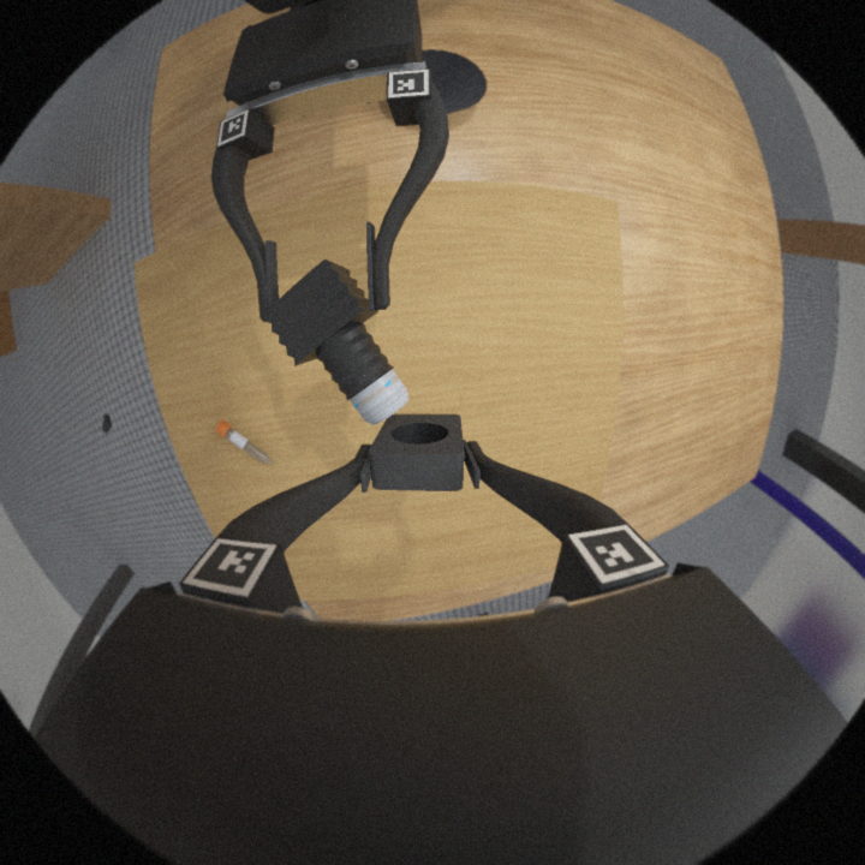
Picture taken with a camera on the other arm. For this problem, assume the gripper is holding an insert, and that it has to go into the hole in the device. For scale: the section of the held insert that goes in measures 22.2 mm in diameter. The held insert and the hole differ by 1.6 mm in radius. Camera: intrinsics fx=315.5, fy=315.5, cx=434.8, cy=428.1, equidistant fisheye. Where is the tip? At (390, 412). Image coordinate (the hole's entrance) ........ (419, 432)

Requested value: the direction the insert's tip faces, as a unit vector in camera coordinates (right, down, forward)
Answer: [0.55, 0.80, 0.25]
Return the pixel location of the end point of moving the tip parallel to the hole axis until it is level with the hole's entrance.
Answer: (391, 434)
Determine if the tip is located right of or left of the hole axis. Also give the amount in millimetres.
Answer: Left, 12.2 mm
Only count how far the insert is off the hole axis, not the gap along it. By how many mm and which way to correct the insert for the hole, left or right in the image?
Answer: 12.2 mm right
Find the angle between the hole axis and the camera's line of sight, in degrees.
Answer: 68 degrees
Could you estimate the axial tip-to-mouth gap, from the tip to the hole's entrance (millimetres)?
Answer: 10.2 mm
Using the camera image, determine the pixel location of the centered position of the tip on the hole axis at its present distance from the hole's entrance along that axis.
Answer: (419, 410)
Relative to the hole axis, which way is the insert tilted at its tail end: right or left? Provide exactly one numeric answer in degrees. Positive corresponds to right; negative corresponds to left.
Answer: -32
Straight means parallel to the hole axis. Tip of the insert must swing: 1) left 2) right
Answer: 1
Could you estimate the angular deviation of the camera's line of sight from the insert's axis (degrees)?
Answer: 83 degrees
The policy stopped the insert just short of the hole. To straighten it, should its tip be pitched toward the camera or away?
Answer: Its tip should be pitched away from the camera.
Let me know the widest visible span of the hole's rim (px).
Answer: 58 px
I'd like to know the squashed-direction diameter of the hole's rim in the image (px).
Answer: 21 px
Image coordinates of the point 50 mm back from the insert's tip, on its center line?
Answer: (323, 315)
